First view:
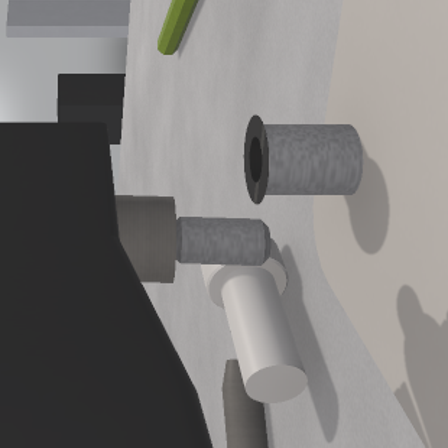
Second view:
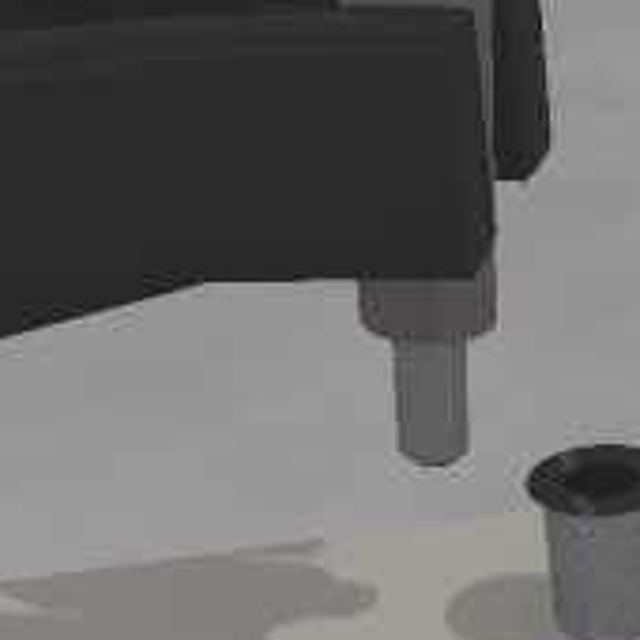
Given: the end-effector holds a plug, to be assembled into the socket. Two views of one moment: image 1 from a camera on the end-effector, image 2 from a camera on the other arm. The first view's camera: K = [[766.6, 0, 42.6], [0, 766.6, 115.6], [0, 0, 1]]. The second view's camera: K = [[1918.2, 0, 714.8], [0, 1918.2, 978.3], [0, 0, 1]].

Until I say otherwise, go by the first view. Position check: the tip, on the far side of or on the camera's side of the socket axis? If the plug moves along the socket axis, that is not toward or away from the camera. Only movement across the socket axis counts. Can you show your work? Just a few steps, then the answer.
The first view: tip at (267, 242), socket at (255, 159)
The second view: tip at (433, 456), socket at (600, 480)
Let g be the gap along the axis, d the offset away from the first view's camera, and s the offset downward in the first view
s ≈ 10.2 mm
In the first view it looks -1.2 mm out along the axis: 0.96 g + 0.27 d - 0.01 s = -1.2
In the second view it looks -12.9 mm across the axis (right is positive): 0.8 d - 0.6 s = -12.9
Solving: g = 1.2 mm, d = -8.5 mm
Final answer: camera's side
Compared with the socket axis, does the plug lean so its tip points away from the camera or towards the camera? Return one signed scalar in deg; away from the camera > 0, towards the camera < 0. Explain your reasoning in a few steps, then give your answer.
If it were straight, the plug would be seen about 74° from end-on
It's seen about 79° from end-on
Its tail end leans 79 - 74 = 5° away from the camera, so its tip points towards the camera
Final answer: -5
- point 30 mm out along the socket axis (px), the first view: (25, 159)
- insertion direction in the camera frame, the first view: [1.00, 0.00, 0.00]
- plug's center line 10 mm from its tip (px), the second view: (428, 331)
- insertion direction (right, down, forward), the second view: [0.03, 0.74, 0.67]
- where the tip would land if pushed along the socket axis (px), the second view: (435, 471)
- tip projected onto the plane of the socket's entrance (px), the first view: (278, 242)
